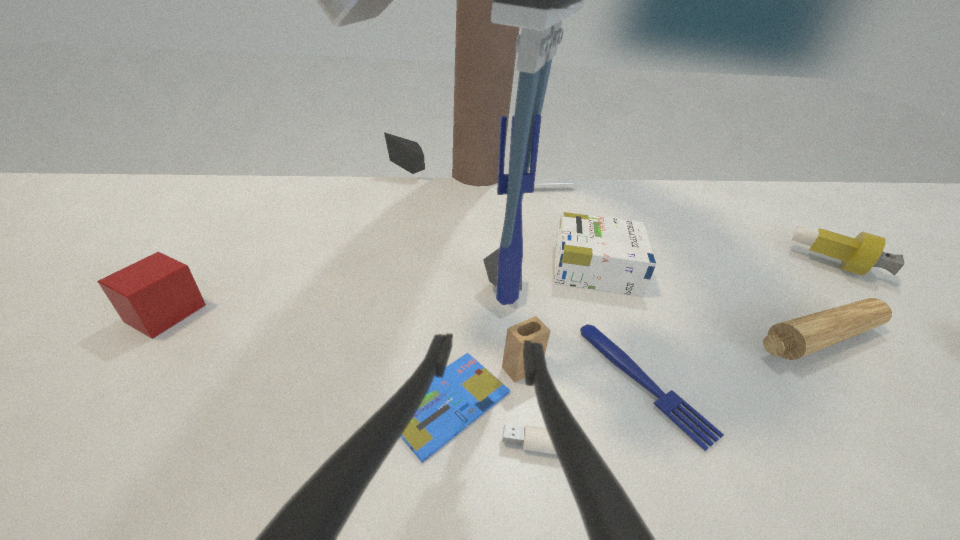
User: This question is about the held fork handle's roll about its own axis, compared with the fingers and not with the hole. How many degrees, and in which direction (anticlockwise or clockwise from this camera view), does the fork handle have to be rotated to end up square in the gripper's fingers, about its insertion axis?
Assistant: 29°, clockwise
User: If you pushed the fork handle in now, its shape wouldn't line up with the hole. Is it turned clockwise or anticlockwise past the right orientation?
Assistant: It's turned clockwise past it.
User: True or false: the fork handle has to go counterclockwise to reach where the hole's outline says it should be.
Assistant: True.
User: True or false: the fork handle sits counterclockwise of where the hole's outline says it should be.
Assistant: False.
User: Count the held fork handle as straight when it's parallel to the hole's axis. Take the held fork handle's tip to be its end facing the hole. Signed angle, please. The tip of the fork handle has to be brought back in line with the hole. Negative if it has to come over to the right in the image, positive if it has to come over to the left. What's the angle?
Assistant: 3°
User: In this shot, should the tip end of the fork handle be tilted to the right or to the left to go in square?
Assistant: It should be tilted to the left.
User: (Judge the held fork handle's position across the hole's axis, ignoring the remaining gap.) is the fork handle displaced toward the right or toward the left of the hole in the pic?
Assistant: toward the left
